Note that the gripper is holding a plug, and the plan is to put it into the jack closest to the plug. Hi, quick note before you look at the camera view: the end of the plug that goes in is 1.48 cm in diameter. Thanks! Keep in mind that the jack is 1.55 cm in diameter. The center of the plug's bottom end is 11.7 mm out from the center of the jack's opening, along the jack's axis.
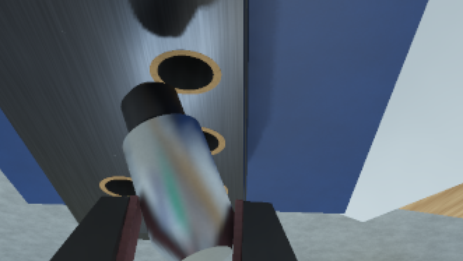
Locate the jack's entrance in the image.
(185, 73)

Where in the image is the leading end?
(147, 94)

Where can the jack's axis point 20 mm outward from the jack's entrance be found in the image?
(179, 135)

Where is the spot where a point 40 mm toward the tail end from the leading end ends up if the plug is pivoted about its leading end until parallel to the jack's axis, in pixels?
(125, 241)

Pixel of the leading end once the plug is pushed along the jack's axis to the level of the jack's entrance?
(152, 58)

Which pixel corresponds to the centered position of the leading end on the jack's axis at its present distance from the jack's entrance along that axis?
(181, 108)

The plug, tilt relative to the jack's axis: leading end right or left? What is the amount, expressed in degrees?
Left, 22°

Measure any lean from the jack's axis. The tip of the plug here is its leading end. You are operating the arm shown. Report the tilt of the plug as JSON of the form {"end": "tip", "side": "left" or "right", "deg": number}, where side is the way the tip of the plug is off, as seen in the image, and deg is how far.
{"end": "tip", "side": "left", "deg": 22}

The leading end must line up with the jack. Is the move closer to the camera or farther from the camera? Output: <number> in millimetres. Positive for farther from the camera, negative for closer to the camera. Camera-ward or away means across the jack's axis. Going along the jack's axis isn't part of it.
4.2

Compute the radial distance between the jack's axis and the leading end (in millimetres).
10.3 mm
